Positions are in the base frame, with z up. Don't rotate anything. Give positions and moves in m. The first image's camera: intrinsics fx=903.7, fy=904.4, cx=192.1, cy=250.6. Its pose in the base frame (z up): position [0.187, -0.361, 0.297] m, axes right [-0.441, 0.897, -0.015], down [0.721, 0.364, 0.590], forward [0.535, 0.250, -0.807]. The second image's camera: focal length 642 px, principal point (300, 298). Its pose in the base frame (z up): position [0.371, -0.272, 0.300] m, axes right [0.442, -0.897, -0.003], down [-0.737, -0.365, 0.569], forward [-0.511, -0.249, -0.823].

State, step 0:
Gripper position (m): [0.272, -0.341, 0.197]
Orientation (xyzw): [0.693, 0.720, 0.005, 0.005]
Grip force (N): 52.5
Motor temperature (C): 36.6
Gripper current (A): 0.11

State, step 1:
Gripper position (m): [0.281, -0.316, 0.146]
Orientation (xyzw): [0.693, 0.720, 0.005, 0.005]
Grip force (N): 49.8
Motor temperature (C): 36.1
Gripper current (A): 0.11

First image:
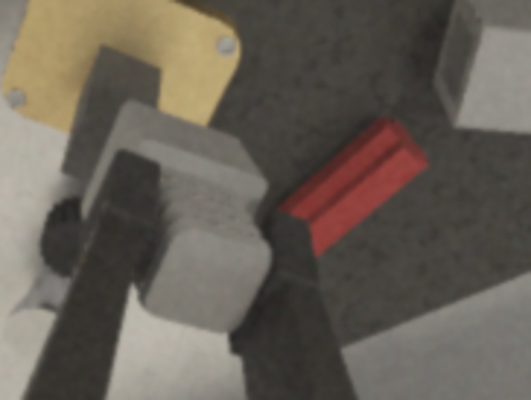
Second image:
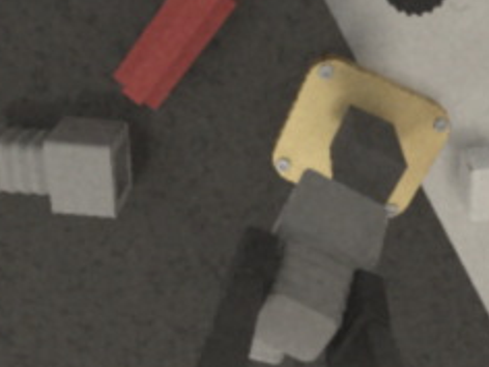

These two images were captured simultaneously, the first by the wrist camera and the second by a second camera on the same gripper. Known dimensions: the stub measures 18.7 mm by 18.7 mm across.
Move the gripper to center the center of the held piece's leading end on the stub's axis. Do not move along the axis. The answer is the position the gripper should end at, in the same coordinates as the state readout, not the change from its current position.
[0.293, -0.326, 0.146]

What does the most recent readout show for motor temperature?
36.1 C

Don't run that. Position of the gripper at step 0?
[0.272, -0.341, 0.197]
